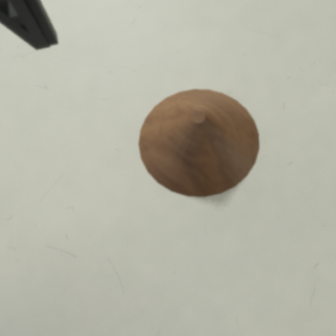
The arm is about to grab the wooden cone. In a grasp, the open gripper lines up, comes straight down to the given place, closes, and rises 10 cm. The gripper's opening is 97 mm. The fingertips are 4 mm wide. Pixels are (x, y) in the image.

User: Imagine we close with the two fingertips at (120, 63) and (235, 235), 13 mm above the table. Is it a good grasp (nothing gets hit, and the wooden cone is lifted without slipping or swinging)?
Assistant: No.
